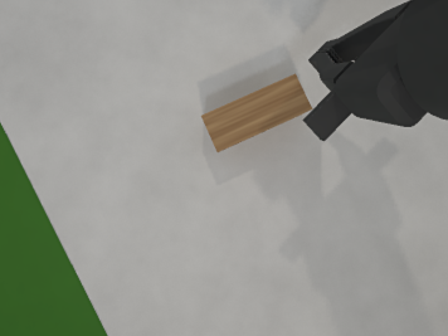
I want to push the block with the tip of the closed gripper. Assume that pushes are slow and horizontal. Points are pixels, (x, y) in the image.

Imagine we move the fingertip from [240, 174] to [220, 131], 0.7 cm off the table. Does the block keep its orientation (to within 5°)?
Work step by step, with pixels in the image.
In the image, it goes mostly up.
The center of mass is at [254, 115].
The push's line passes left of the center of mass.
Pushing up, left of the center of mass, turns it clockwise.
Answer: No
